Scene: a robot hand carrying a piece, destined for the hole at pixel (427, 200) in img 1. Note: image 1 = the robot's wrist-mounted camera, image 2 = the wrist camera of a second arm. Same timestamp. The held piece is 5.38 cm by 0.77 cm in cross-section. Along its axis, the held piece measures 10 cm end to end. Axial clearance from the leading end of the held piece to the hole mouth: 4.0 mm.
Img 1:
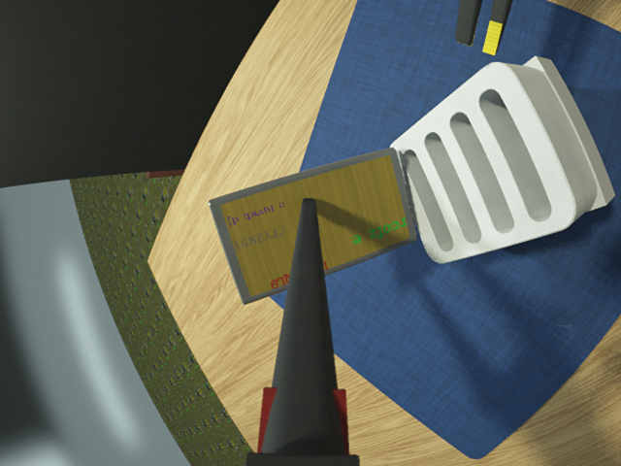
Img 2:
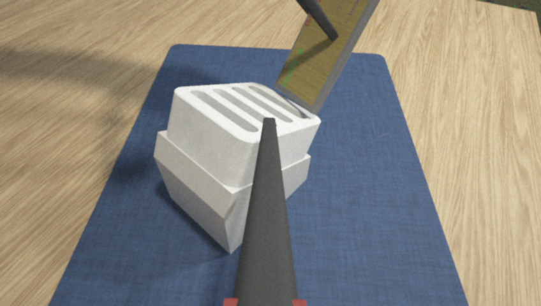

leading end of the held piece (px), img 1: (404,194)
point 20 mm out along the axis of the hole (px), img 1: (400,209)
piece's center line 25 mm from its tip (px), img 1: (365,207)
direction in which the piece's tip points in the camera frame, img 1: [0.92, -0.31, 0.22]
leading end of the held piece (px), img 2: (293,100)
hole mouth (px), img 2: (276,101)
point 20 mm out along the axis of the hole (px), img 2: (285,77)
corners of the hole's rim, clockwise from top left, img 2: (245,85), (255,85), (309,117), (301,119)
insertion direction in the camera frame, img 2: [-0.32, 0.82, 0.47]
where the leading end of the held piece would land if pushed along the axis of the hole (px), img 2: (291,104)
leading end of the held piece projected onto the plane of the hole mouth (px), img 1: (409,192)
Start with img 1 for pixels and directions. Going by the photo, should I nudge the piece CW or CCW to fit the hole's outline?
Nudge it 17° CCW.
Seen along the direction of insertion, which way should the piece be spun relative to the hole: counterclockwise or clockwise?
It should be spun counterclockwise.
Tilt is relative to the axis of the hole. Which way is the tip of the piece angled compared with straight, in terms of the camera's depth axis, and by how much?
Toward the camera, 11°
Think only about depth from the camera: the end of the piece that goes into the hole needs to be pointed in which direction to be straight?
Away from the camera
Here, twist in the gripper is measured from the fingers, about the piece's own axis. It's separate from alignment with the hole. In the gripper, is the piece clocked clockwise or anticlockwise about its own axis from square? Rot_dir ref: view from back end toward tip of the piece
anticlockwise
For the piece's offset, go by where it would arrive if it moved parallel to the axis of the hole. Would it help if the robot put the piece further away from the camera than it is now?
No
